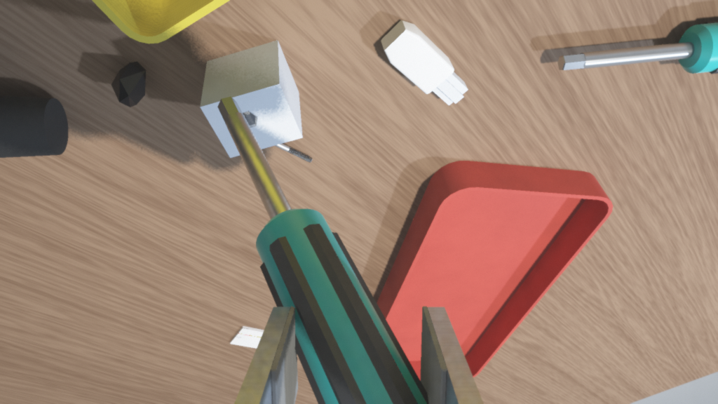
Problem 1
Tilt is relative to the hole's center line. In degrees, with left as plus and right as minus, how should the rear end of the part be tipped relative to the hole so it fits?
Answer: +20°
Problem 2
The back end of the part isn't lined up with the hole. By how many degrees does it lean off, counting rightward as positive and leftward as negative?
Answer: +20°
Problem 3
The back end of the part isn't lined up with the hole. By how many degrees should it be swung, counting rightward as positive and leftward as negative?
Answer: -20°
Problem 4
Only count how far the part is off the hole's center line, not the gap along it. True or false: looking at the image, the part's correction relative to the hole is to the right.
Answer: True
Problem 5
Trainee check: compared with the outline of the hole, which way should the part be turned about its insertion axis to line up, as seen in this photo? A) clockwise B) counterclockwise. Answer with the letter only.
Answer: B
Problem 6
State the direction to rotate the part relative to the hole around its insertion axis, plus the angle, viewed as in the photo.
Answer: counterclockwise, 16°
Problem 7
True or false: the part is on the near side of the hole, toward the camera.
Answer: True
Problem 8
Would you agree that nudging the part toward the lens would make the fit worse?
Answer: Yes
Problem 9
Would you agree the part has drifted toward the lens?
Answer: Yes
